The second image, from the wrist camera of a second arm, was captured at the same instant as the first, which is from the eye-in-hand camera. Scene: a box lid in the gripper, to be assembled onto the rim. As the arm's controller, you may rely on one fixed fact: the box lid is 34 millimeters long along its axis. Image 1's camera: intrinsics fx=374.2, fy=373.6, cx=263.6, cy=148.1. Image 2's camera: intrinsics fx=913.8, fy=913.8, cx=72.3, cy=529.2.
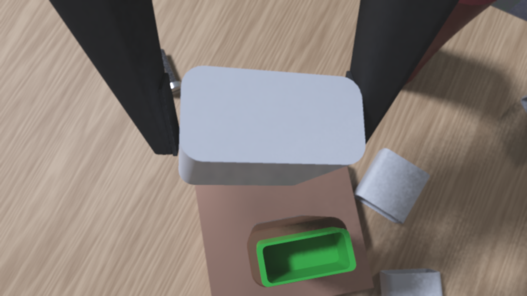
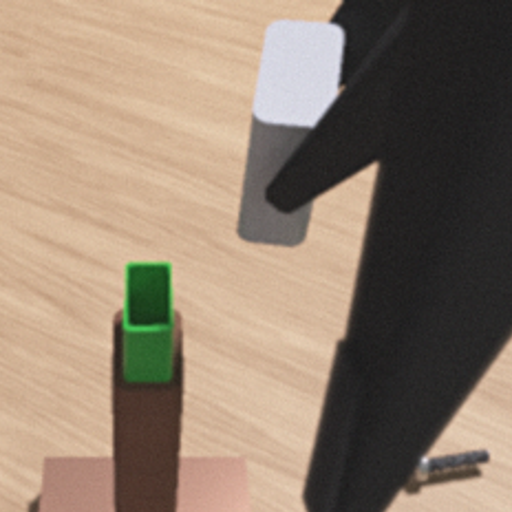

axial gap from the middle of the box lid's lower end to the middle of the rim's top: 19.1 mm
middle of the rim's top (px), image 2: [148, 294]
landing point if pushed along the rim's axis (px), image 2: [267, 262]
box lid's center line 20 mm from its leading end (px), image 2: [289, 127]

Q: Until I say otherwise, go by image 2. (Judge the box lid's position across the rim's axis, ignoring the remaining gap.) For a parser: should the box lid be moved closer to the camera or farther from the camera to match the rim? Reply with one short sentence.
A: It should be moved closer to the camera.

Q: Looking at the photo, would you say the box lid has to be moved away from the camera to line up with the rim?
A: No
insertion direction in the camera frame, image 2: [0.05, 0.63, 0.78]
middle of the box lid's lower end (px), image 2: [276, 196]
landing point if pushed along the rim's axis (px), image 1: [245, 163]
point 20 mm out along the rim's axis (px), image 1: [316, 267]

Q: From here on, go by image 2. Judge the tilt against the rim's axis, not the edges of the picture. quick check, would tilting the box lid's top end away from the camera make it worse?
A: no

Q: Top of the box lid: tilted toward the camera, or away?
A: Toward

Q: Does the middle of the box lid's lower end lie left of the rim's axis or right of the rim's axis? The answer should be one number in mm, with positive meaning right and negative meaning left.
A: +29.8
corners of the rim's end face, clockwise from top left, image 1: [255, 245], [348, 227], [357, 269], [262, 288]
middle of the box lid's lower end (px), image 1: [243, 153]

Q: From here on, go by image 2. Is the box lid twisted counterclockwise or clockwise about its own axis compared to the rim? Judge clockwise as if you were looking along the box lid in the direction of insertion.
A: clockwise
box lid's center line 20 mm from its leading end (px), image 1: [259, 135]
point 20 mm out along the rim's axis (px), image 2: [149, 225]
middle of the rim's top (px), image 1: [306, 257]

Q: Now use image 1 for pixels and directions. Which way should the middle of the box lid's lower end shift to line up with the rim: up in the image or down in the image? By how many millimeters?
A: down, 28.3 mm

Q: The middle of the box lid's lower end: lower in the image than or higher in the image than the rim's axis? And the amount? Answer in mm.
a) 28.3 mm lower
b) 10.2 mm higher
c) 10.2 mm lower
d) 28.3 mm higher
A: d
